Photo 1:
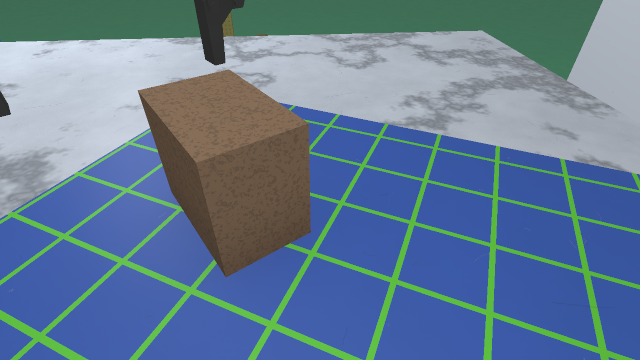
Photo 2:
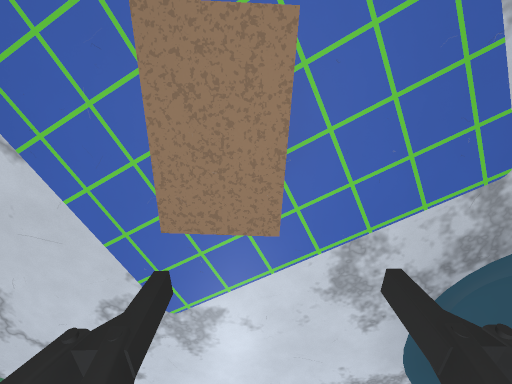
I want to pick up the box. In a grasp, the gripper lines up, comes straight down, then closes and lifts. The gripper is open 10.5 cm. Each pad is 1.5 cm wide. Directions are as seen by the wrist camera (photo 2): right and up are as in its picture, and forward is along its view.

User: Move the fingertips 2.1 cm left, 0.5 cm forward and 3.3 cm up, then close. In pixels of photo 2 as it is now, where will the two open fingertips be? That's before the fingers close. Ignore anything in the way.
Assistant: (133, 215) and (336, 213)

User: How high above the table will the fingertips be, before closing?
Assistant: 4.5 cm

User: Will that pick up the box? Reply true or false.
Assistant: true

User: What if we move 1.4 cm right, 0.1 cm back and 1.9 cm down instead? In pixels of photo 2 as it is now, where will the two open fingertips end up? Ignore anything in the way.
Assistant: (199, 321) and (413, 319)

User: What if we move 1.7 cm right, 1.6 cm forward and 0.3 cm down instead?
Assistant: (211, 276) and (395, 274)

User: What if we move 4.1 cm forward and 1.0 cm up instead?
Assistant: (194, 243) and (348, 241)

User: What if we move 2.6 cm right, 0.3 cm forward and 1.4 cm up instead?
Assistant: (225, 252) and (432, 250)

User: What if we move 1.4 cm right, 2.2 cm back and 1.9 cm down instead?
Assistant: (186, 353) and (451, 351)

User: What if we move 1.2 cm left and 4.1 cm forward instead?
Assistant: (177, 257) and (330, 256)
